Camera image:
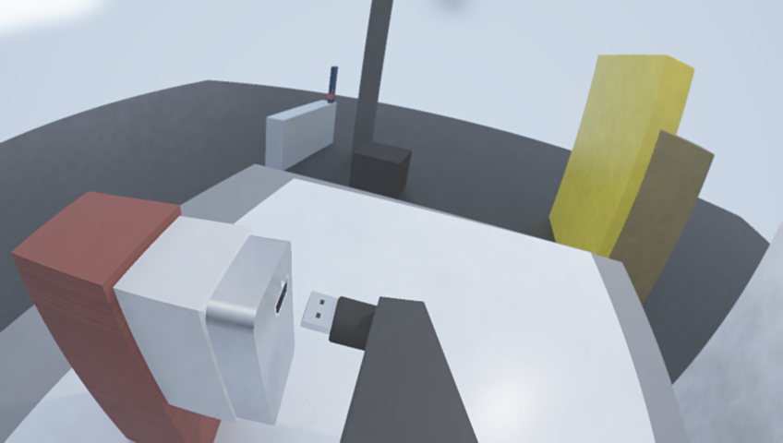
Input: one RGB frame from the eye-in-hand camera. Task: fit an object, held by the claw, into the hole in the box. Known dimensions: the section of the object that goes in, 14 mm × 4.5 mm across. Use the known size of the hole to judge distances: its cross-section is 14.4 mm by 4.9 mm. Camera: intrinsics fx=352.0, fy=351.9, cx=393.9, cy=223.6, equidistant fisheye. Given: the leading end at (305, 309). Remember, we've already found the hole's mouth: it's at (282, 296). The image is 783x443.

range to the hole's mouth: 11.2 cm
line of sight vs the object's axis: 87°
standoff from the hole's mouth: 8.1 mm
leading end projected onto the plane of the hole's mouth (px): (280, 305)
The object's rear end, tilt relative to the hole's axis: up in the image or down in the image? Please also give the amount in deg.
down, 8°
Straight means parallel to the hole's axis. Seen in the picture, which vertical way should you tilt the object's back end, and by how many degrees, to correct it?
Up, 8°
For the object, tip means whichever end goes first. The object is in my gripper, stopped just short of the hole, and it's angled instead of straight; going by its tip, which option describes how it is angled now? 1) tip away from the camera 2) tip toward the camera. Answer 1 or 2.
2
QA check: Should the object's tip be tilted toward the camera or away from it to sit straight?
The tip should be tilted 5° away from the camera.
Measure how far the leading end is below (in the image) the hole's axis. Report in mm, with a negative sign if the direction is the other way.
+2.9
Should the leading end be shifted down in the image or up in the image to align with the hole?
up
